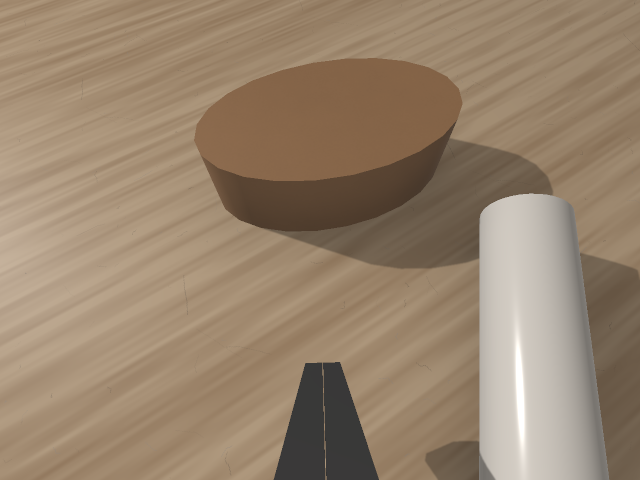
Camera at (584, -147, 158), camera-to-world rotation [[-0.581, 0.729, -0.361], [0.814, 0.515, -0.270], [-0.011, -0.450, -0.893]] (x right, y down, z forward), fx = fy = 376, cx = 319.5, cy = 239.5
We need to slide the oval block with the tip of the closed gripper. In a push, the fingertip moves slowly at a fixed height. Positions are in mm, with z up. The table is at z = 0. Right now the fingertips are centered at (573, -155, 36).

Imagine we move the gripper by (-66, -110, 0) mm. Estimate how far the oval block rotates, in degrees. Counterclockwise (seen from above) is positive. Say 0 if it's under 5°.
-33

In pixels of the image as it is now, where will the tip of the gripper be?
(209, 101)

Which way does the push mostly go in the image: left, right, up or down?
up

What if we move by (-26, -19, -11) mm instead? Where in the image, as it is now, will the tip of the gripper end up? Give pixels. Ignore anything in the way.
(321, 291)

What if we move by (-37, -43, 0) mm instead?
(286, 223)
